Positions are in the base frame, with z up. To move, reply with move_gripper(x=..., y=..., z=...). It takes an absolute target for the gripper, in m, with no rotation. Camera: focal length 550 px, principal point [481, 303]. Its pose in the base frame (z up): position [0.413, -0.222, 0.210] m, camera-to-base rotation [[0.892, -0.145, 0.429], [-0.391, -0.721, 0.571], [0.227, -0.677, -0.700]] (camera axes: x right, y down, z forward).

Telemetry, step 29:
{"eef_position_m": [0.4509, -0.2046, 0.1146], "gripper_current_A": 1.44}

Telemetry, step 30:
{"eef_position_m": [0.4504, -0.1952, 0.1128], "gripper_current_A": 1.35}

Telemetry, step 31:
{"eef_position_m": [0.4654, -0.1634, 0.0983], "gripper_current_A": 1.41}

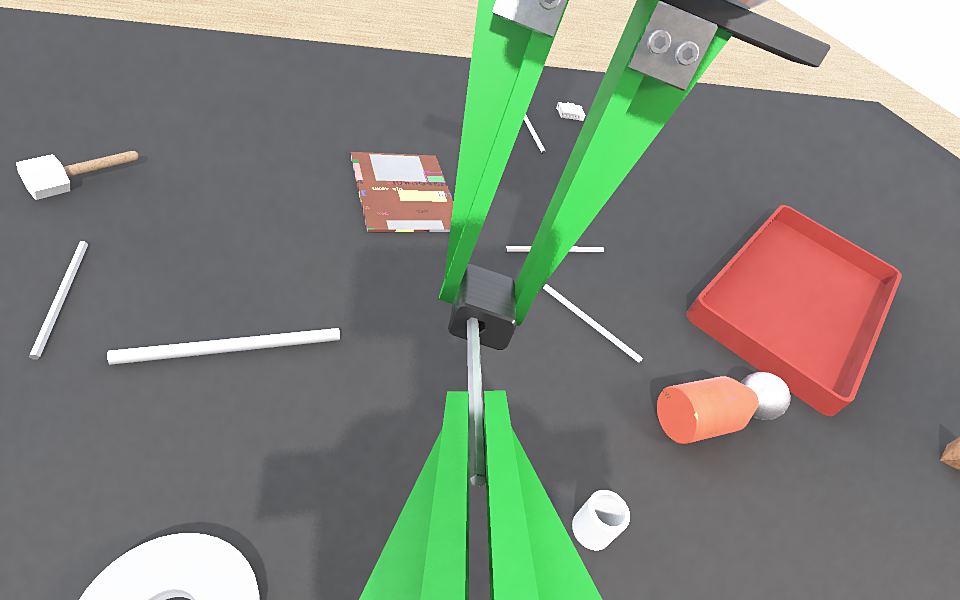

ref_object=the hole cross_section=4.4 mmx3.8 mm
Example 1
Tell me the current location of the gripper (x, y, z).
[0.4654, -0.1634, 0.0983]

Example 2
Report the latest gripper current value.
1.41 A

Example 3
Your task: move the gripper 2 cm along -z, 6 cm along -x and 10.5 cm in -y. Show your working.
Now at [0.4654, -0.1634, 0.0983]
Move by [-0.0600, -0.1050, -0.0200]
x: 0.4654 - 0.0600 = 0.4054
y: -0.1634 - 0.1050 = -0.2684
z: 0.0983 - 0.0200 = 0.0783
Answer: move_gripper(x=0.4054, y=-0.2684, z=0.0783)

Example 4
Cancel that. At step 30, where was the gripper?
[0.4504, -0.1952, 0.1128]
